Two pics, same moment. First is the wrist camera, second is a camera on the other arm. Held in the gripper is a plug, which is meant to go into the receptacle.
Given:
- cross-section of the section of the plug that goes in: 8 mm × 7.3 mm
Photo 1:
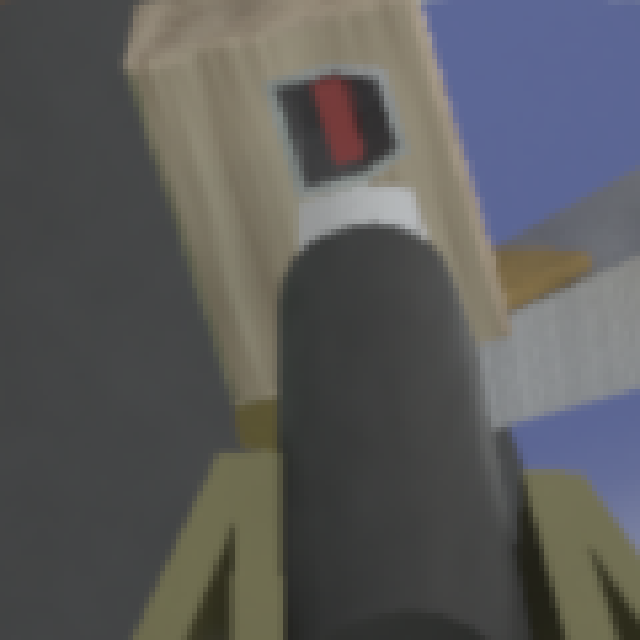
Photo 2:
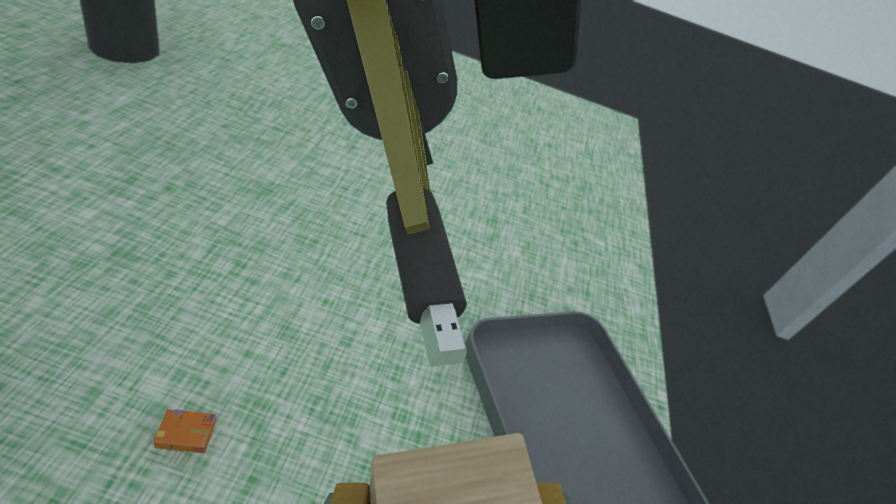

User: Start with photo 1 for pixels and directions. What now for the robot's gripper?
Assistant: Move the plug 1.4 mm left. Then slide it straight in.
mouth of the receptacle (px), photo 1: (338, 125)
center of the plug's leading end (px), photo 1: (370, 240)
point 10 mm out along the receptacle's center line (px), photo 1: (343, 176)
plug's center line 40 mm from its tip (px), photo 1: (405, 618)
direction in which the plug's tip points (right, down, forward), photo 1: [0.06, -0.27, 0.96]
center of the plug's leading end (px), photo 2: (449, 357)
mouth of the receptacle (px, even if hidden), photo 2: (471, 451)
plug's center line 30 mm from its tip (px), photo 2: (423, 253)
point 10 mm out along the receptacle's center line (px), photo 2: (460, 404)
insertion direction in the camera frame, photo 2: [0.19, 0.78, -0.59]
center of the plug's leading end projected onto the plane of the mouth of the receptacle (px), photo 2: (469, 450)
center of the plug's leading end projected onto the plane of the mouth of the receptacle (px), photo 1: (357, 128)
